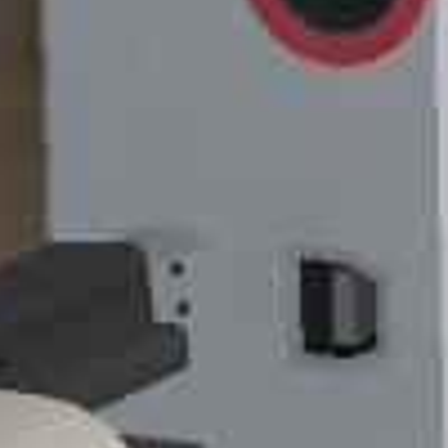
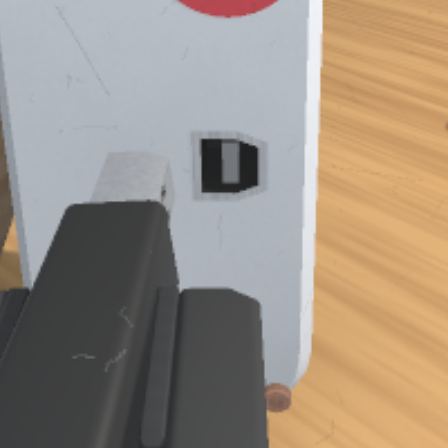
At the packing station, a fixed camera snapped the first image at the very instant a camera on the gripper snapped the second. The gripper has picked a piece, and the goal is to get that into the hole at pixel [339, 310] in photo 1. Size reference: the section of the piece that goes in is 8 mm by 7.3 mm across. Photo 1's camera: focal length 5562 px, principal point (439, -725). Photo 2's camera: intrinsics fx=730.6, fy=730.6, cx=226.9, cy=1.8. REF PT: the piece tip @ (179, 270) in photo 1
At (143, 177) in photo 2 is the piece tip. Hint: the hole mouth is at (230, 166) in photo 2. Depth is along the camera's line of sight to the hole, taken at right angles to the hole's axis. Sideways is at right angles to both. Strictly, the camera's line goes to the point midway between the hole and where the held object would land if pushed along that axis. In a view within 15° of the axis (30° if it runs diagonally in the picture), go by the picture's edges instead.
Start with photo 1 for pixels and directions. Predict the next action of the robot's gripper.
Tilt the piece's rear end 3.4° closer to the camera, pivoting on its tip. Twist it 5.8° clockwise, as seen from its rear end. Shift the piece 0.0092 m down in the image and 0.0069 m closer to the camera. Then guide it straight in.
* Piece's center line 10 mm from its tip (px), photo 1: (117, 301)
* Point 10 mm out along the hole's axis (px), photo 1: (285, 337)
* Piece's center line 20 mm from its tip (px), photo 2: (107, 300)
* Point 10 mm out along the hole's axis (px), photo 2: (228, 210)
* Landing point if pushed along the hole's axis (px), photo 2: (153, 134)
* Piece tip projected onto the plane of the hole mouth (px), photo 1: (237, 243)
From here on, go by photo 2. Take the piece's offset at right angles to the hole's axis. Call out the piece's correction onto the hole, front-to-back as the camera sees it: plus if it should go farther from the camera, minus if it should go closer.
+3.4 mm
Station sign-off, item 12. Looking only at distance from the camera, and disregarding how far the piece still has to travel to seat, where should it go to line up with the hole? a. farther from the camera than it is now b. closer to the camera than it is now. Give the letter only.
a
